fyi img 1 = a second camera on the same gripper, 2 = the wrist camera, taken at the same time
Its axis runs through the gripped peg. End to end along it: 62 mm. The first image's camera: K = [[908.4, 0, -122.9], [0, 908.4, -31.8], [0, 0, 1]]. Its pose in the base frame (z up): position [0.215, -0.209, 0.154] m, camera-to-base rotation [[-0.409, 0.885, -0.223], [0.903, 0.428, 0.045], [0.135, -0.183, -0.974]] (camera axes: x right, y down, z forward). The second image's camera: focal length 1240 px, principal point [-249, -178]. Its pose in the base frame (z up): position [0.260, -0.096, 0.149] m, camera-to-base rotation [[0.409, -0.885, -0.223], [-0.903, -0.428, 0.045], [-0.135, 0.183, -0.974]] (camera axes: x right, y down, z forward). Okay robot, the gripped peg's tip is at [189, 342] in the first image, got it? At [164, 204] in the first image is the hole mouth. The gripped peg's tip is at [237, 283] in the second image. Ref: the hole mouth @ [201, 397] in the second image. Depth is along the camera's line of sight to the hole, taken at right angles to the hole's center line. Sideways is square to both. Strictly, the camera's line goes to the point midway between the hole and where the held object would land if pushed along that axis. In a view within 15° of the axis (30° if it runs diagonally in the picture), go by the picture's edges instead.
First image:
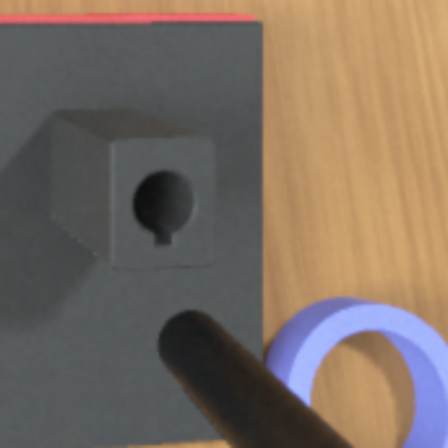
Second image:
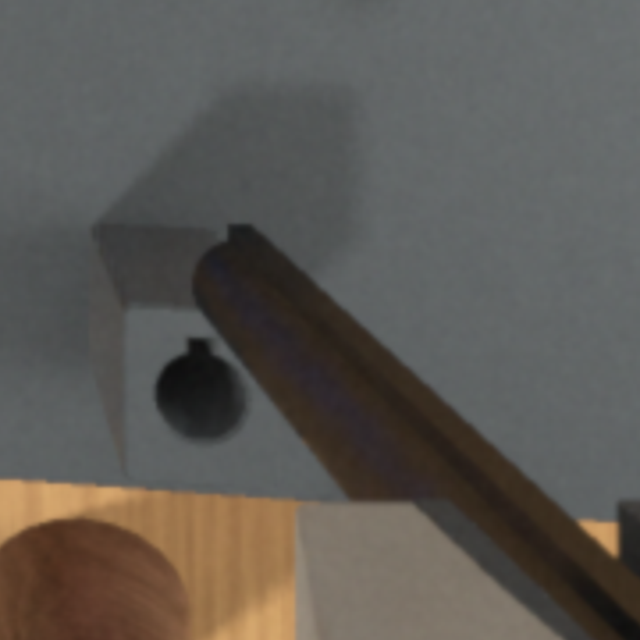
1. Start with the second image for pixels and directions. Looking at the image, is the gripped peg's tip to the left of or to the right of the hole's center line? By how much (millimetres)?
8.3 mm right

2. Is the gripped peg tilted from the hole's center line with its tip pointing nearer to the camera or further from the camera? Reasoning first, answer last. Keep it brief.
If it were straight, the gripped peg would be seen about 23° from end-on
It's seen about 26° from end-on
Its rear end leans 26 - 23 = 3° further from the camera, so its tip points nearer to the camera
Answer: nearer

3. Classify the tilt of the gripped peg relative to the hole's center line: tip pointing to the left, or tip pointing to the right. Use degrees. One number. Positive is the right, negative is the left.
-4

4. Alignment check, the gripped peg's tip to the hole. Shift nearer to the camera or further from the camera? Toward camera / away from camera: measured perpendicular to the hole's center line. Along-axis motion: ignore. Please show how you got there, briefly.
The second image: tip at [237, 283], hole at [201, 397]
The first image: tip at [189, 342], hole at [164, 204]
Let g be the gap along the axis, d the offset away from the second image's camera, and s the offset to the right in the second image
s ≈ 8.3 mm
In the second image it looks -7.3 mm out along the axis: 0.44 g + 0.9 d - 0.06 s = -7.3
In the first image it looks 10.2 mm out along the axis: 0.48 g - 0.76 d - 0.44 s = 10.2
Solving: g = 9.5 mm, d = -12.2 mm
Answer: further
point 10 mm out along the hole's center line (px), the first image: [201, 225]
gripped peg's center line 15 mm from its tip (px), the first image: [244, 400]
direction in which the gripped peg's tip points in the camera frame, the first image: [-0.05, 0.00, 1.00]
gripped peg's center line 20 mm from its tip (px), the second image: [328, 382]
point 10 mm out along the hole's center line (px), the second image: [225, 448]
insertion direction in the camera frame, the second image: [0.14, 0.00, 0.99]
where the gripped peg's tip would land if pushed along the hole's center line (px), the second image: [213, 248]
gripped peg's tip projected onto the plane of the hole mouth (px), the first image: [156, 313]

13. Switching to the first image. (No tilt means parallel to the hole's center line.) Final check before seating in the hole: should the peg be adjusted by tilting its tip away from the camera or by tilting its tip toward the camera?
It should be adjusted by tilting its tip 4° toward the camera.
